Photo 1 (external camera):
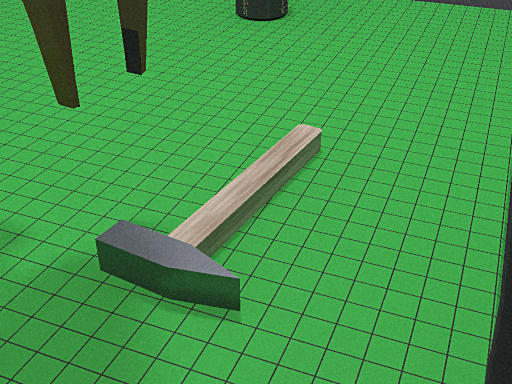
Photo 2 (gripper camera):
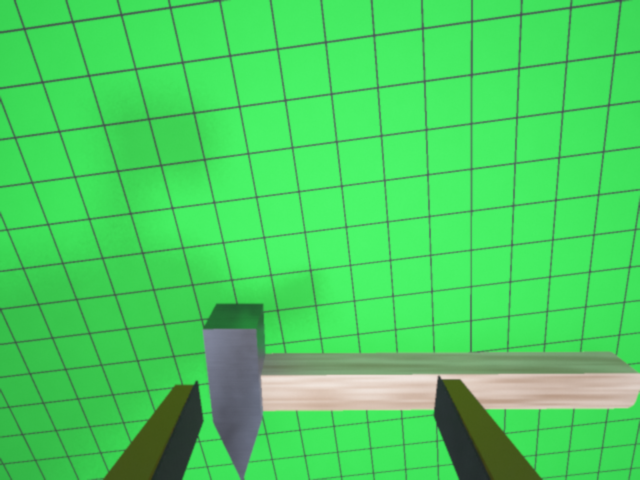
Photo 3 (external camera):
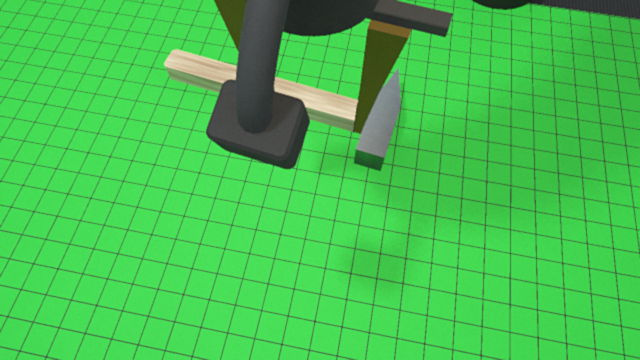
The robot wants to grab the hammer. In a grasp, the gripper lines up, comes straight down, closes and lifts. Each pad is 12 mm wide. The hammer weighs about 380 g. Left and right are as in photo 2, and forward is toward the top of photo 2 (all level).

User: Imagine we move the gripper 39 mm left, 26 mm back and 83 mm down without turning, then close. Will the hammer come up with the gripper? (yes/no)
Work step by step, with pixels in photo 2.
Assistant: Open fingertips: (174, 318) and (294, 316)
Their height above the table: 14 mm
Way in: clear.
The fingers overlap it by 10 mm from their tips.
Width at the pads: 23 mm
Once gripped, the pads press on it head-on.
Weight: about 380 g
Center of mass: (265, 380), 39 mm horizontally from the middle of where it's gripped
The pads can hold that.
Answer: yes
